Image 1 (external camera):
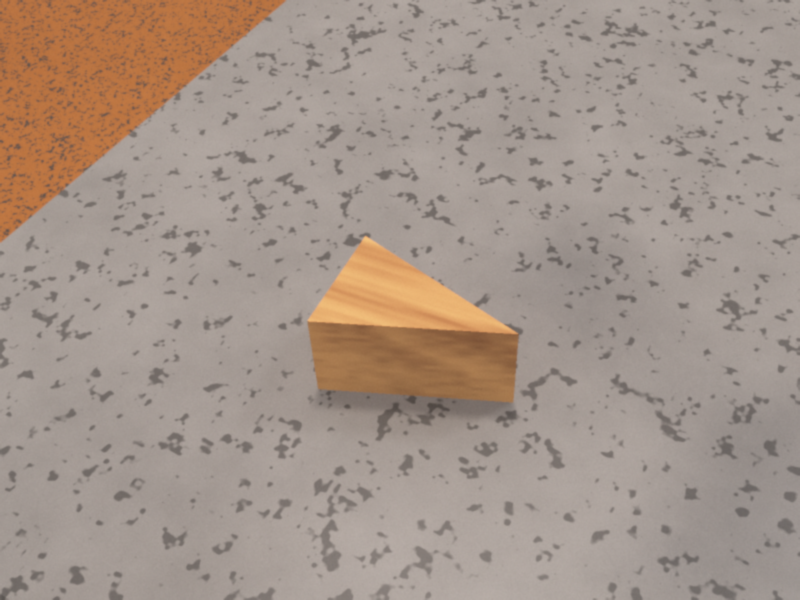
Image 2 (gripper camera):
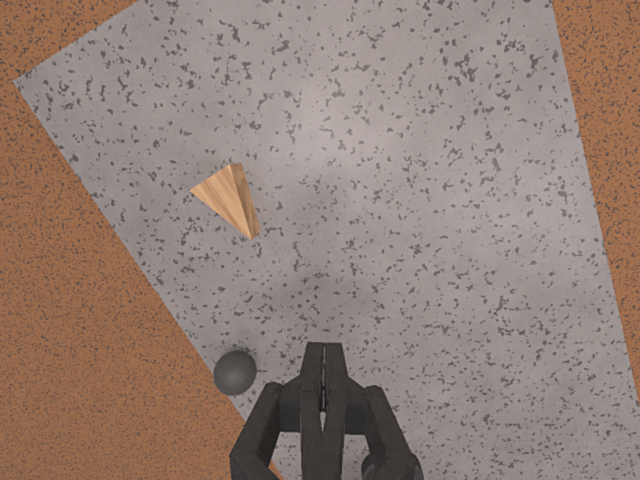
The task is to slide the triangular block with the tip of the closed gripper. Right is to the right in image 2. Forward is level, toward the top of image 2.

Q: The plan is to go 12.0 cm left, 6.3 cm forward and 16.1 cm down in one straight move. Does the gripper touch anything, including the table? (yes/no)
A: yes
